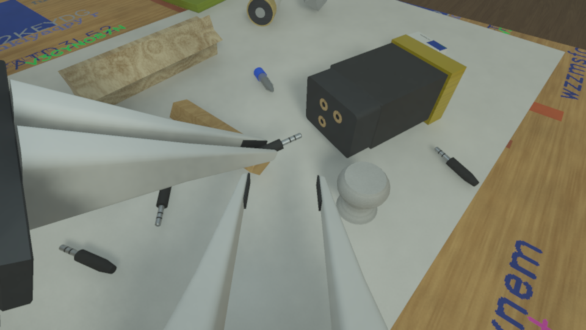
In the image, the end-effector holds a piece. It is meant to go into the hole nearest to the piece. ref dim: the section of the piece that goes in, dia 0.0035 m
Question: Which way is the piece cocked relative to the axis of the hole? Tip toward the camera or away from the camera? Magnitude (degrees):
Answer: toward, 10 degrees

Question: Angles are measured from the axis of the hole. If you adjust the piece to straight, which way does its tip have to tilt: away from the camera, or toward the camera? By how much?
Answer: Away from the camera, 10 degrees
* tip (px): [301, 134]
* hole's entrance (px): [337, 116]
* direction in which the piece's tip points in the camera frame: [0.89, -0.41, 0.18]
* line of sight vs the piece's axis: 76 degrees
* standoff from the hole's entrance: 30 mm
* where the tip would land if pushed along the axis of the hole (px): [337, 118]
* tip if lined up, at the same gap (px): [300, 133]
